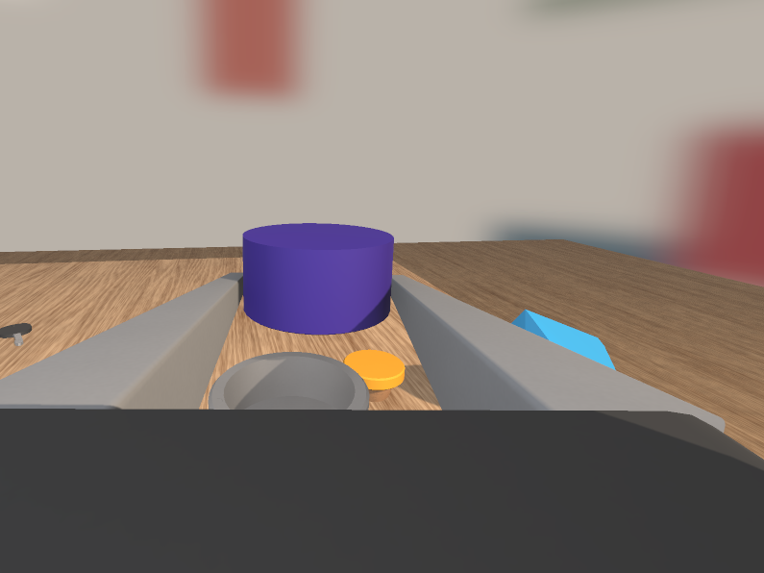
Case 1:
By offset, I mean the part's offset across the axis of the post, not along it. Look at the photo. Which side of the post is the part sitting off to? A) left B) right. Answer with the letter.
B

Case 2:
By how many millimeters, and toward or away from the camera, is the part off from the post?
26 mm away from the camera.

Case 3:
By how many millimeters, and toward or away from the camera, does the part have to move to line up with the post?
26 mm toward the camera.

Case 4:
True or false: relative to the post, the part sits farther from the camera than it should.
True
